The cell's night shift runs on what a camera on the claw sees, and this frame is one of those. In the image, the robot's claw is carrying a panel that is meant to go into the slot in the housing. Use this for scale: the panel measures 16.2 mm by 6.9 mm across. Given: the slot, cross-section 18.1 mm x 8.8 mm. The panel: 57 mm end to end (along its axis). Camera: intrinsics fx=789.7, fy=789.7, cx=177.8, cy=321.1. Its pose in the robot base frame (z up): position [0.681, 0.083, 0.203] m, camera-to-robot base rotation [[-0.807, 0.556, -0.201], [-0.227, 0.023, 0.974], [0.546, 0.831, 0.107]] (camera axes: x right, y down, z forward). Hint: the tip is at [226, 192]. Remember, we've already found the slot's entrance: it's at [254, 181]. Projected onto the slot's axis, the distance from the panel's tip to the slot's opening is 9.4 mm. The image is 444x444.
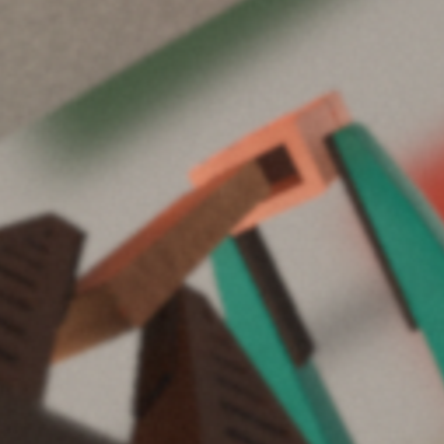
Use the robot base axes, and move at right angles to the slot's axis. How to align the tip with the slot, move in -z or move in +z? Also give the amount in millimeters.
1 mm +z
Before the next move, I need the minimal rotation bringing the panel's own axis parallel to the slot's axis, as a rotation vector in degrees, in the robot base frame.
[2, 2, 0]
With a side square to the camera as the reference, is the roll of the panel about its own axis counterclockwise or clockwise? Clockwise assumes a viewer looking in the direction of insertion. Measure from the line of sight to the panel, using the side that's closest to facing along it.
clockwise
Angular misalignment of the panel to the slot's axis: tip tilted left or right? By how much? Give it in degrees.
1.0 degrees left
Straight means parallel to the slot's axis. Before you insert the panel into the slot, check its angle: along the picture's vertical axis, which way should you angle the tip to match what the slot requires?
Down
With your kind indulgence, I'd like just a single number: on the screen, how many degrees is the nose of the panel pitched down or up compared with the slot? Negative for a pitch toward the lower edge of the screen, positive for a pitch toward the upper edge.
+1.9°
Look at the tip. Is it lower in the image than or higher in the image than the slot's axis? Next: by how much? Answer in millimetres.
0 mm
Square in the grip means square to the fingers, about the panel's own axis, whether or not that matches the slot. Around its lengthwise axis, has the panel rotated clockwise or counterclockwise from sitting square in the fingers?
clockwise
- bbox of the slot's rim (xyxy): [206, 140, 305, 219]
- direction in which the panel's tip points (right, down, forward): [0.39, -0.43, 0.82]
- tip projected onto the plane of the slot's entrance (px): [243, 180]
